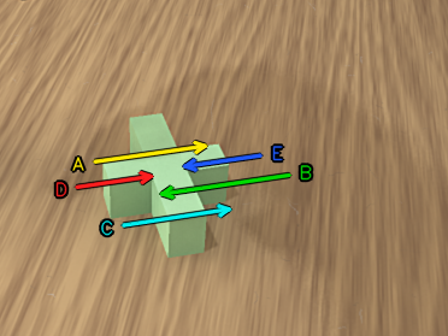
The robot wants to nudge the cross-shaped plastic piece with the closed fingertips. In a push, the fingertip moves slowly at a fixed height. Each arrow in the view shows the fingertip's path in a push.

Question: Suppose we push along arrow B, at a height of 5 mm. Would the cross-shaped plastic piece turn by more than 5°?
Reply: No
